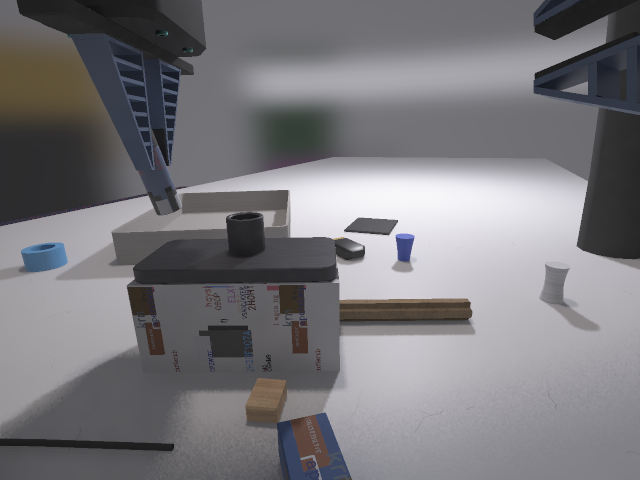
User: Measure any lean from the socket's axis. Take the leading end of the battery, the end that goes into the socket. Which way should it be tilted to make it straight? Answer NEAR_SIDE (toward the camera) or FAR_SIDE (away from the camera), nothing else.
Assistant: NEAR_SIDE

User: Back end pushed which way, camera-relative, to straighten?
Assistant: Away from the camera.

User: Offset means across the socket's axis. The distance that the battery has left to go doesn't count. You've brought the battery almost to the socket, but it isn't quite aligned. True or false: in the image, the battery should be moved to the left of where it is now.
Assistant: False

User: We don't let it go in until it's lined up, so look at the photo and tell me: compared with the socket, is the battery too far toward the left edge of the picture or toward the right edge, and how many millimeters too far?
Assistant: Toward the left edge, 40 mm

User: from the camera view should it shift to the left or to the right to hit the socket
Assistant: to the right

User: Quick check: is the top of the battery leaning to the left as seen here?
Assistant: Yes.
